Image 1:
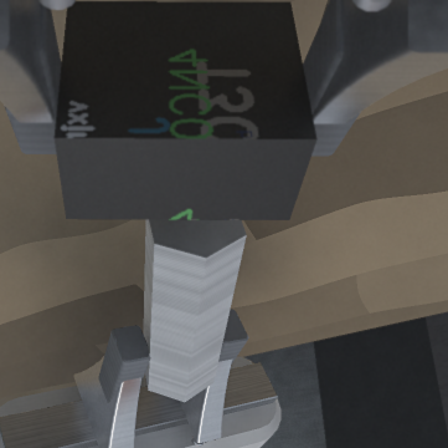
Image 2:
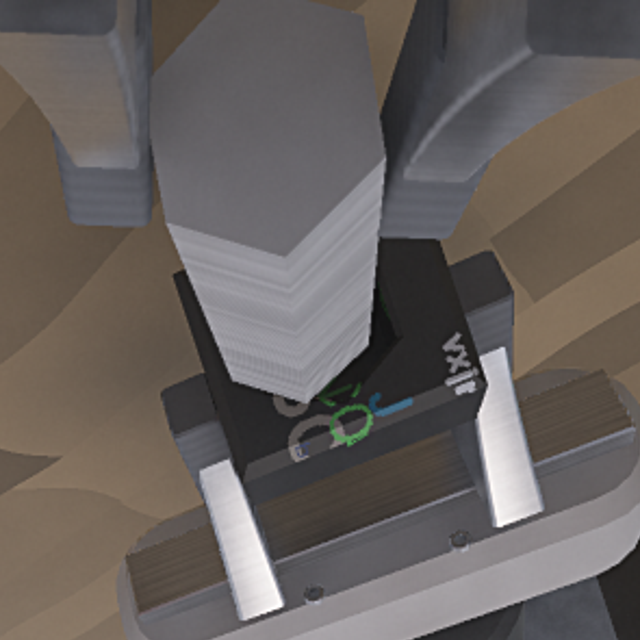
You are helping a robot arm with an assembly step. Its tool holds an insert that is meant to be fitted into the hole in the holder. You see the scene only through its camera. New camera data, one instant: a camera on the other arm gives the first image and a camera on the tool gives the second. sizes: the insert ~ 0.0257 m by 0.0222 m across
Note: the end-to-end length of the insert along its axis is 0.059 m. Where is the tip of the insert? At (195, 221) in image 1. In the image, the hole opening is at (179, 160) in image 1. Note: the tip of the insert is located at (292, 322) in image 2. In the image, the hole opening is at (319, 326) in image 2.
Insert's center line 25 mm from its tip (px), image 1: (186, 297)
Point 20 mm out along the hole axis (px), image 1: (172, 230)
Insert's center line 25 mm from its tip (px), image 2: (282, 260)
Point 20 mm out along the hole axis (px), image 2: (312, 270)
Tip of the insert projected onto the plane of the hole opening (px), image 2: (298, 355)
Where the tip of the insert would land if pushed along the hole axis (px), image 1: (202, 171)
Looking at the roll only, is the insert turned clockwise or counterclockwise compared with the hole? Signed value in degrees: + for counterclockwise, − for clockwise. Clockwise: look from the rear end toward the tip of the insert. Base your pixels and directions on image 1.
-8
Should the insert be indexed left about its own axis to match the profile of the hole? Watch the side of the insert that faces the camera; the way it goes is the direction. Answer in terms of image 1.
Yes
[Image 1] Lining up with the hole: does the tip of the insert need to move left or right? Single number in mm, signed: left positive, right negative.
5.3
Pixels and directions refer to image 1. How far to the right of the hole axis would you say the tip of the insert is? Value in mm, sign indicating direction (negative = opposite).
5.3
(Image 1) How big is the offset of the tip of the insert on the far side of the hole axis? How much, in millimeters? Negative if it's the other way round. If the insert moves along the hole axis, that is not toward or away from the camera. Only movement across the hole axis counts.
-2.8
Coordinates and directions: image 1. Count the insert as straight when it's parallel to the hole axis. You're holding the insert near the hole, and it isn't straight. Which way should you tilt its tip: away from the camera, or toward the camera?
toward
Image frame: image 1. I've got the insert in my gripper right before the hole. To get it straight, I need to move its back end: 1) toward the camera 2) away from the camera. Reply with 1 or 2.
2
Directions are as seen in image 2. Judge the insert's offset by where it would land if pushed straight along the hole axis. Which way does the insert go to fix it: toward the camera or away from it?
Away from the camera, 4.1 mm.
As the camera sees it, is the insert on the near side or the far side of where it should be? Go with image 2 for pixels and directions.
the near side
